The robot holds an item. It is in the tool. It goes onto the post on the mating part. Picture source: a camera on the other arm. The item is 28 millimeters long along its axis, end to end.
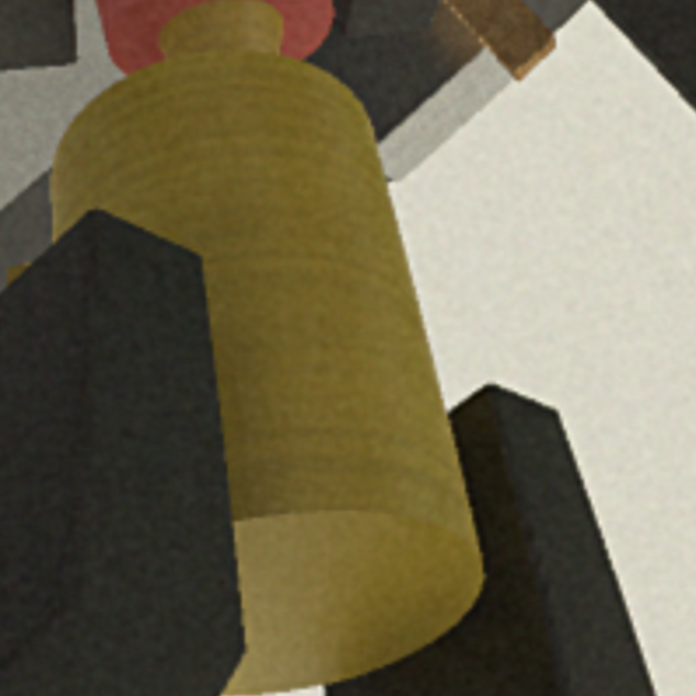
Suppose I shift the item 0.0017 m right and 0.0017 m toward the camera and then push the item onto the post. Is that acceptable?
No. Tilt the item's tail end 18° away from the camera, pivoting on its leading end. Then make that move, and slide it straight on.

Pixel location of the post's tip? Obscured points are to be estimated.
(233, 103)

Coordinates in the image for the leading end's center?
(214, 169)

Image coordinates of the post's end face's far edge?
(236, 121)

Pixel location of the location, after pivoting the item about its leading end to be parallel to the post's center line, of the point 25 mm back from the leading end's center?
(275, 598)

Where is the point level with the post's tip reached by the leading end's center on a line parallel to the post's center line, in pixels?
(206, 122)
